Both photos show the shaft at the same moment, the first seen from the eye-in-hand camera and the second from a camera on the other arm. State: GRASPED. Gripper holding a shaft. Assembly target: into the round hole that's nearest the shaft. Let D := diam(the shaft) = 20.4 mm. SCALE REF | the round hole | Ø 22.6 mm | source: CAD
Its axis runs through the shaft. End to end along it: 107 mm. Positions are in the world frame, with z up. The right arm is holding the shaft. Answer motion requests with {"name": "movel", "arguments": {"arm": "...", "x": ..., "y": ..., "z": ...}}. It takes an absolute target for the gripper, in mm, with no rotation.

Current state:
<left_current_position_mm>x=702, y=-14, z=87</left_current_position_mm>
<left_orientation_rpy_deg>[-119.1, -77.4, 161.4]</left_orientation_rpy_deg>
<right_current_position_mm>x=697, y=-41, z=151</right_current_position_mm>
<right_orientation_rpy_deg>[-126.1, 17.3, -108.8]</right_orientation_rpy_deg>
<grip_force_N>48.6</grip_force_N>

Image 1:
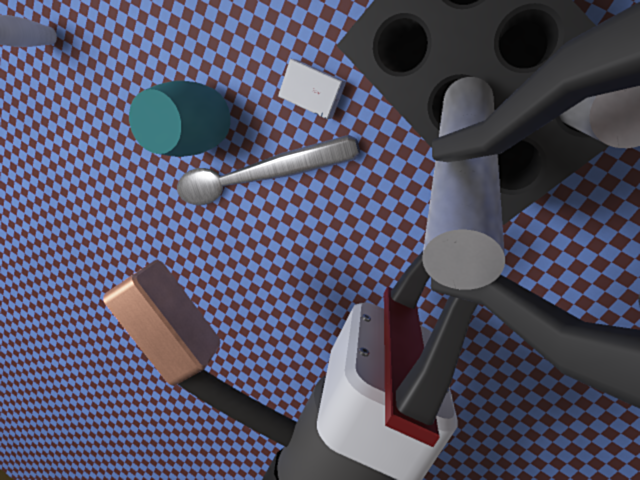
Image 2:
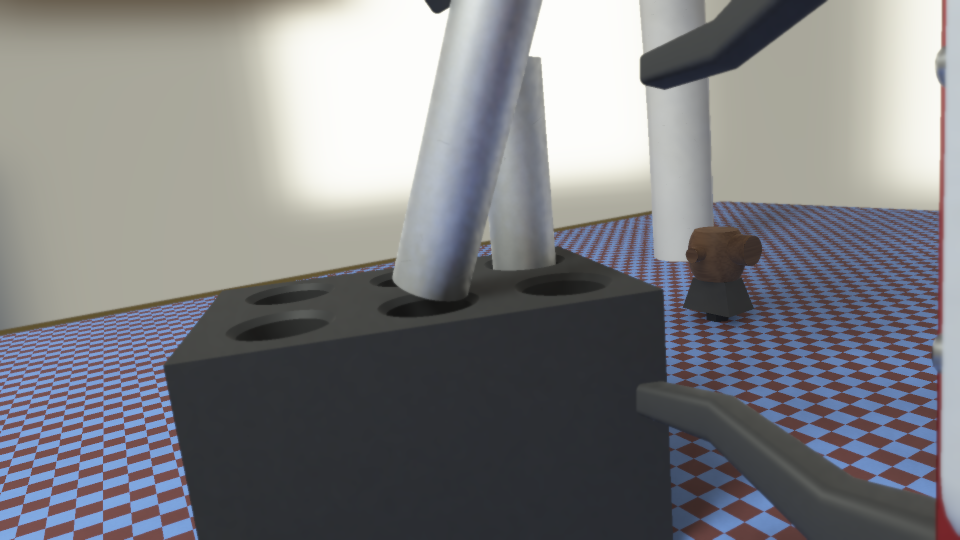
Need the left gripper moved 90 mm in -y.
{"name": "movel", "arguments": {"arm": "left", "x": 702, "y": -104, "z": 87}}
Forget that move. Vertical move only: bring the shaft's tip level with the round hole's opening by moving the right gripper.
{"name": "movel", "arguments": {"arm": "right", "x": 697, "y": -41, "z": 147}}
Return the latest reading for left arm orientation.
[-119.1, -77.4, 161.4]
